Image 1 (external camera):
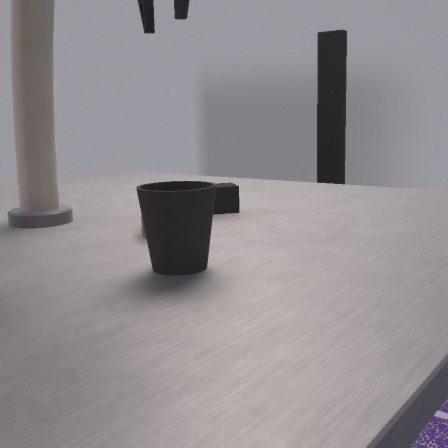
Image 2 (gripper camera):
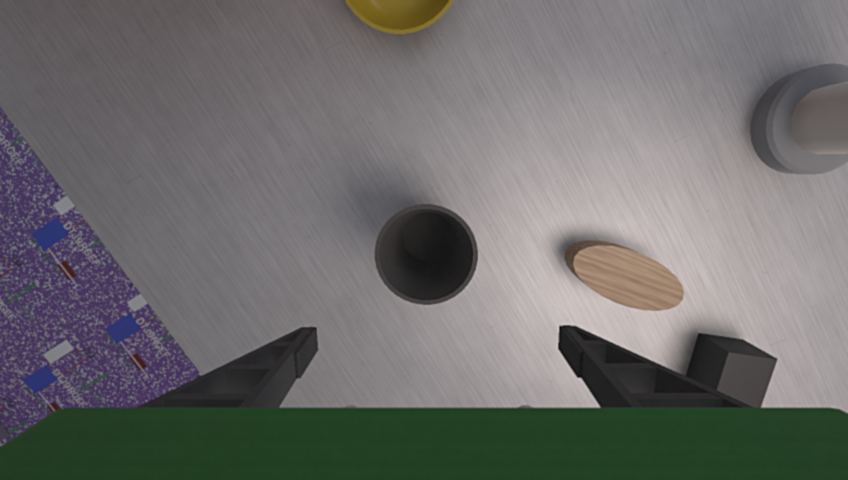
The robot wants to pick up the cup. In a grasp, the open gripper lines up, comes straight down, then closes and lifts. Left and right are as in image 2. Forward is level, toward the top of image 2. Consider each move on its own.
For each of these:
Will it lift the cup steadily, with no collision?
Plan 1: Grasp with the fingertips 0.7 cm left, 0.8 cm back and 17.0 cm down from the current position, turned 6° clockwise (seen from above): Yes
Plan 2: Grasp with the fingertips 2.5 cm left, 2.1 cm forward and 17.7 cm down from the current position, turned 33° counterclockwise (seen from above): No
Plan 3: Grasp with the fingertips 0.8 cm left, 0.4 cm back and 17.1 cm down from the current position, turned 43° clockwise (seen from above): Yes
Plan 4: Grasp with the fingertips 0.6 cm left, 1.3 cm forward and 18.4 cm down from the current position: Yes
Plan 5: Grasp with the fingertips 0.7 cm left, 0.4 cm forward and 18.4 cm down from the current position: Yes
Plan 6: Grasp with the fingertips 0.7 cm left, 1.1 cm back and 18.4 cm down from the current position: Yes
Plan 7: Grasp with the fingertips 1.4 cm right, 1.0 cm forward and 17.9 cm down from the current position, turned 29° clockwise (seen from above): No
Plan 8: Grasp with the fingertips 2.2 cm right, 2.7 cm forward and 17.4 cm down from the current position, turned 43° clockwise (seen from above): No
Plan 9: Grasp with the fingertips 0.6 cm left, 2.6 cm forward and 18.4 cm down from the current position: No
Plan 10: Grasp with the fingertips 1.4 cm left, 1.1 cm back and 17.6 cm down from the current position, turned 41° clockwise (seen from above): Yes
